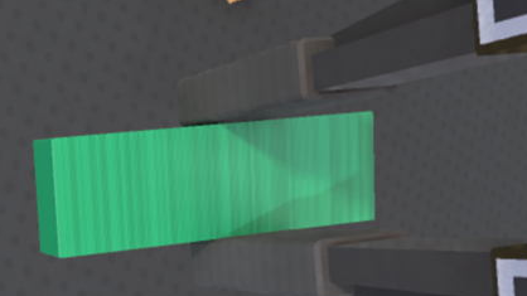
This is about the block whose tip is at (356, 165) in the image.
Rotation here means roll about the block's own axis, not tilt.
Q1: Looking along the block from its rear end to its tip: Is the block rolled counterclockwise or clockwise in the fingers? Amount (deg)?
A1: 4 deg clockwise
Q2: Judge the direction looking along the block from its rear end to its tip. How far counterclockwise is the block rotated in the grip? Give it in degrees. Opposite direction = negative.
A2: -4
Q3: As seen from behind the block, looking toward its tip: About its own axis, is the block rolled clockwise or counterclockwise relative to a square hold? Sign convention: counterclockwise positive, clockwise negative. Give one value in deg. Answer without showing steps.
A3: -4
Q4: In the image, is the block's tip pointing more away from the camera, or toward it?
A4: Away
